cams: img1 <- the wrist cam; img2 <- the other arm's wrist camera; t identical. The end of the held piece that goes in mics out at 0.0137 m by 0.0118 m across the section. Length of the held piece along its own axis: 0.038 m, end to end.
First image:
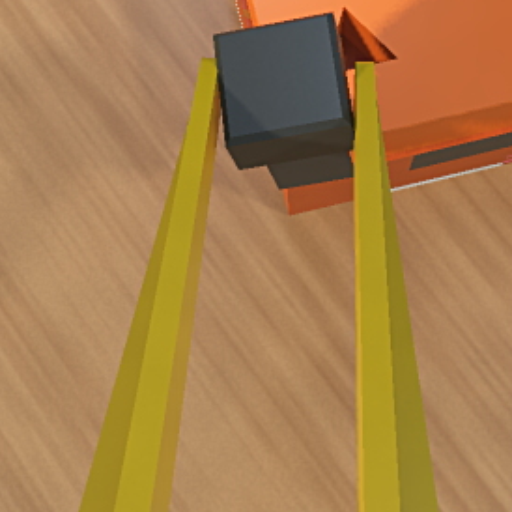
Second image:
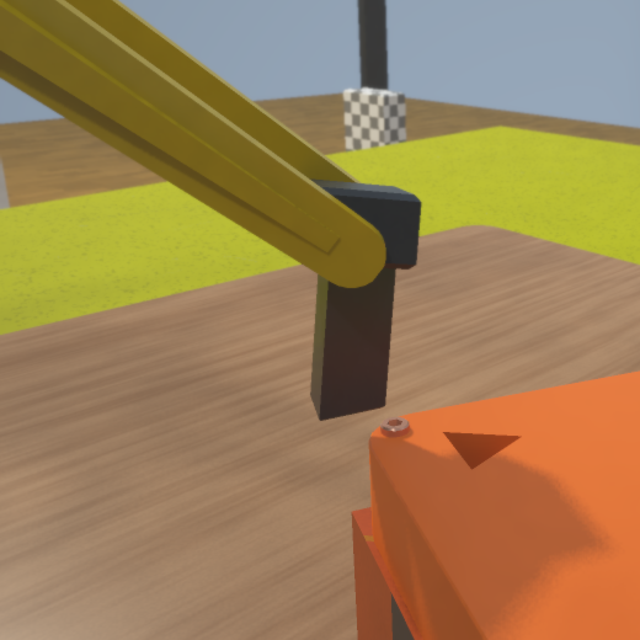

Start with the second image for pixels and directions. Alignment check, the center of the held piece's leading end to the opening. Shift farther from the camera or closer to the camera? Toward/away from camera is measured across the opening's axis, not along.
closer
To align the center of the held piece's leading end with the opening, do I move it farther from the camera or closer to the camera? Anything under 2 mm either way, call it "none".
closer
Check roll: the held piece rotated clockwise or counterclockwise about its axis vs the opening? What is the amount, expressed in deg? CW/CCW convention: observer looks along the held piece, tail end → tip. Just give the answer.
clockwise, 6 degrees
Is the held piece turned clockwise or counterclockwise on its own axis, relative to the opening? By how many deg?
clockwise, 6 degrees
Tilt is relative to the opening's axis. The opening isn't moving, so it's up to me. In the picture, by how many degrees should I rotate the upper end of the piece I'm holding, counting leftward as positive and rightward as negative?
6°
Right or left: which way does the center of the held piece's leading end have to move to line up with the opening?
right
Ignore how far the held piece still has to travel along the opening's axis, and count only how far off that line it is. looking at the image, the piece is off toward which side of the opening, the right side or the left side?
the left side
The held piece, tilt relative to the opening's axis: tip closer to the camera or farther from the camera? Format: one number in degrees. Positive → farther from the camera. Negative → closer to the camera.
-9
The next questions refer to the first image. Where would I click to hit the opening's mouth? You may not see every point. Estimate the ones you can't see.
(354, 46)
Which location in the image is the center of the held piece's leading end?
(315, 162)
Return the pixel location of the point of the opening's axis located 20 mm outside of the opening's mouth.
(359, 8)
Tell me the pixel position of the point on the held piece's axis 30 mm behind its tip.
(287, 96)
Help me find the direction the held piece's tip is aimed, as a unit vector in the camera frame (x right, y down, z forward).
[0.21, 0.39, 0.90]
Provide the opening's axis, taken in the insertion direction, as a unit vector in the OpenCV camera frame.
[0.07, 0.29, 0.95]
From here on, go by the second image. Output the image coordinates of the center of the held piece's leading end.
(338, 408)
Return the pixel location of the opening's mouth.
(479, 445)
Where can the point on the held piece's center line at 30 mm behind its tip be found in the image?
(350, 234)
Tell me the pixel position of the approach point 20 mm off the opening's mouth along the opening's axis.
(479, 337)
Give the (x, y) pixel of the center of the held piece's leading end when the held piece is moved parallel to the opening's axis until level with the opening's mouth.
(339, 435)
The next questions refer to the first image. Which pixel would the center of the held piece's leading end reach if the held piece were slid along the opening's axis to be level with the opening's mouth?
(315, 169)
